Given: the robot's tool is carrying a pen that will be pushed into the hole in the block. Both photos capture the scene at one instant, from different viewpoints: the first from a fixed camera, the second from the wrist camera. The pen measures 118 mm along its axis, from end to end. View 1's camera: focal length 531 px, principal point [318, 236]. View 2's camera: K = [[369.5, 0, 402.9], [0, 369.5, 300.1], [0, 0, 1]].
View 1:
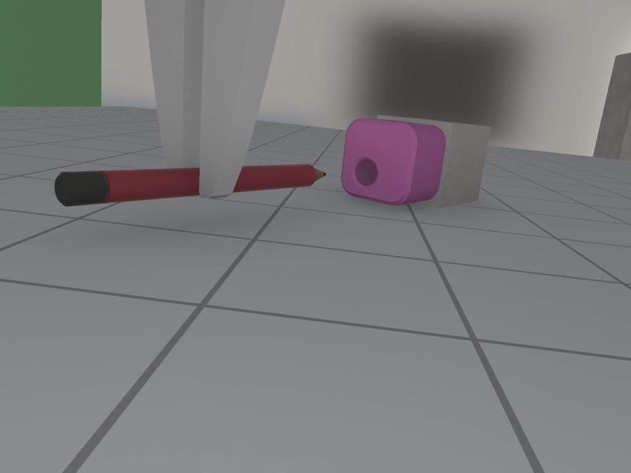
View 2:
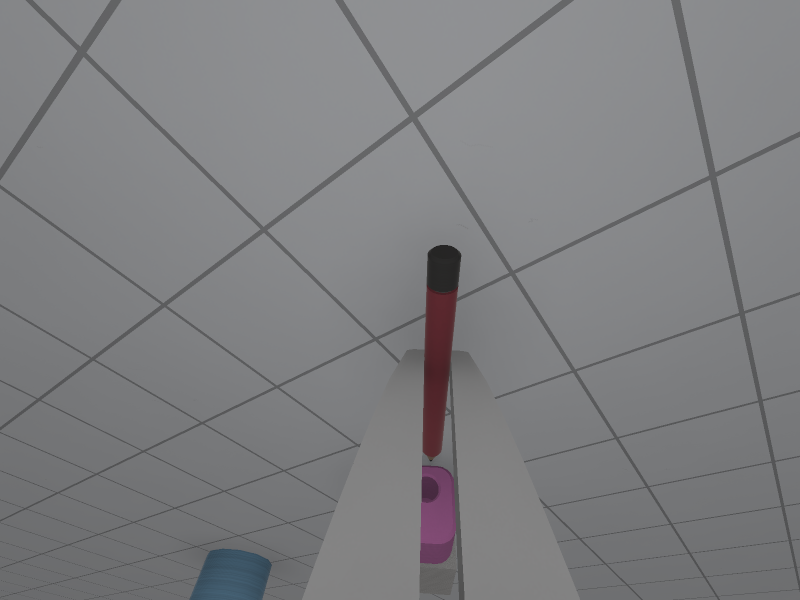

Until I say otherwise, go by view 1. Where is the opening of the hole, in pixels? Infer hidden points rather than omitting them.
[364, 172]
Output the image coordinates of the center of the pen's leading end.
[325, 174]
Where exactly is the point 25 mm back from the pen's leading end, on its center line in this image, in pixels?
[288, 176]
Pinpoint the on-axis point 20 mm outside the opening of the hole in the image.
[340, 174]
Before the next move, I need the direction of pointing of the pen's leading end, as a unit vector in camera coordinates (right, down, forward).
[0.63, -0.13, 0.77]
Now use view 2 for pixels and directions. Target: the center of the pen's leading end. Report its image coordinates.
[430, 460]
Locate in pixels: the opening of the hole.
[426, 487]
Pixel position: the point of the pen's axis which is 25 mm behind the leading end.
[432, 432]
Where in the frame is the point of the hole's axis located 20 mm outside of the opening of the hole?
[427, 469]
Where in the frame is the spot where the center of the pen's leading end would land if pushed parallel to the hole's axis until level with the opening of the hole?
[428, 488]
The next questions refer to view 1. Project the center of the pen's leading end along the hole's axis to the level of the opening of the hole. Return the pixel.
[362, 171]
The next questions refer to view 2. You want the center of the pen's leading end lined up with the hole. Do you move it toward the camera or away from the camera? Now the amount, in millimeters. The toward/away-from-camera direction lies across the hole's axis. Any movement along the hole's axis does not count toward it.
away, 0.1 mm
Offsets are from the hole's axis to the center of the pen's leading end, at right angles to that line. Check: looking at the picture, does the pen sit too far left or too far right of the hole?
Too far right
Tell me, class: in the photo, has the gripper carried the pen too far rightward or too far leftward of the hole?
It has carried it too far rightward.
